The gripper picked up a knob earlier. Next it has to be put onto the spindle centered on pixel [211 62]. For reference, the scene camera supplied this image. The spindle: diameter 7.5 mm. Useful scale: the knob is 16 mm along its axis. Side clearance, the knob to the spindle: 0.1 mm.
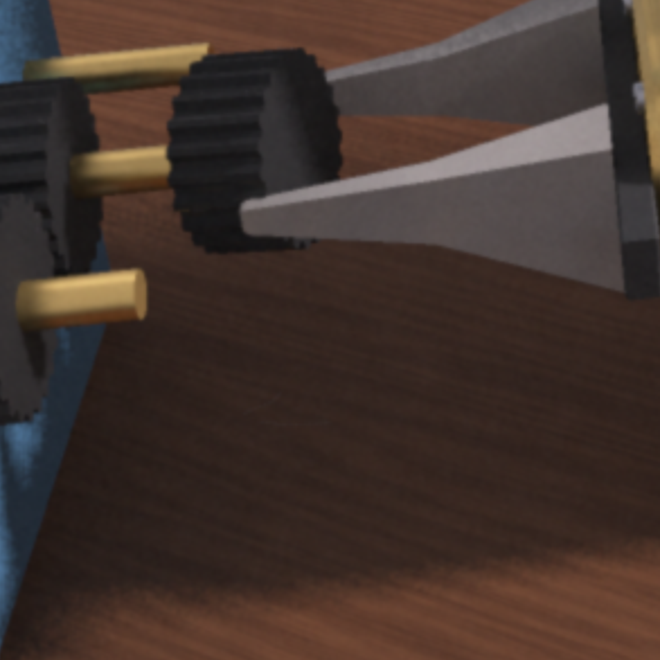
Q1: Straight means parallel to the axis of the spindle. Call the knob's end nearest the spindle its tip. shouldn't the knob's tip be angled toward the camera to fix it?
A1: yes
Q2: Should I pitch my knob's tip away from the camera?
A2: No.
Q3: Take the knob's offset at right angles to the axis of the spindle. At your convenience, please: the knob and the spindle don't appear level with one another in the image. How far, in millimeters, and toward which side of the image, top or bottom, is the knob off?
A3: Toward the bottom, 16.1 mm
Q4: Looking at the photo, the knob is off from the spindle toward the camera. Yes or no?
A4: Yes
